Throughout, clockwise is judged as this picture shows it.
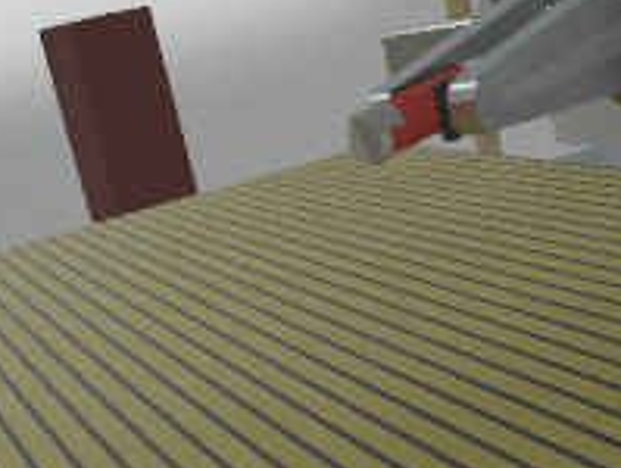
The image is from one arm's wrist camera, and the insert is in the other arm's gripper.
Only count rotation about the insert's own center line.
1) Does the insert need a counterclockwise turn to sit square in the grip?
no

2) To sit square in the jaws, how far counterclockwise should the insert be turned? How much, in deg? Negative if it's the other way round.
-13
